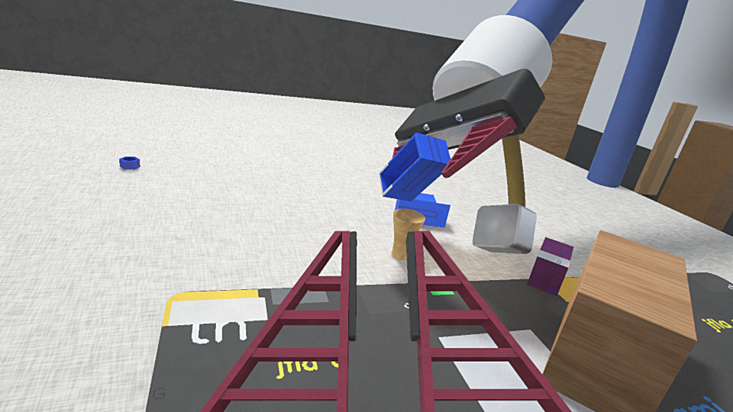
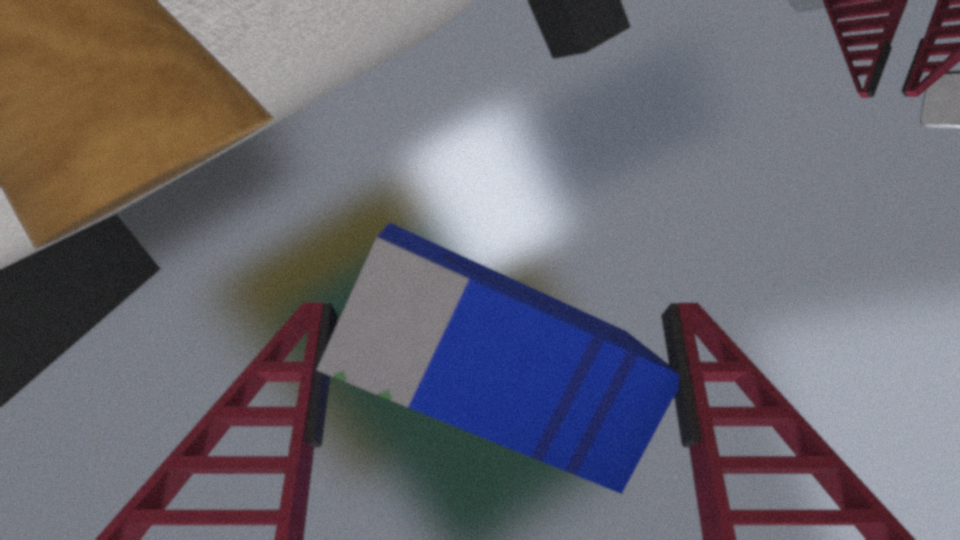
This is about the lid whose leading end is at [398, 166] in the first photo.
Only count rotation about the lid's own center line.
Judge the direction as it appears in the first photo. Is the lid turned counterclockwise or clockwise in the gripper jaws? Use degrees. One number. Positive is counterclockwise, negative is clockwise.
25

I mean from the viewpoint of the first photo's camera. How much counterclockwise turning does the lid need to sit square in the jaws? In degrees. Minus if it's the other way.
-25

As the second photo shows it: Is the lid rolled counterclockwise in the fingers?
no

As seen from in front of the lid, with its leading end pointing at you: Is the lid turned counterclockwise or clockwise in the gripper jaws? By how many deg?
counterclockwise, 25°
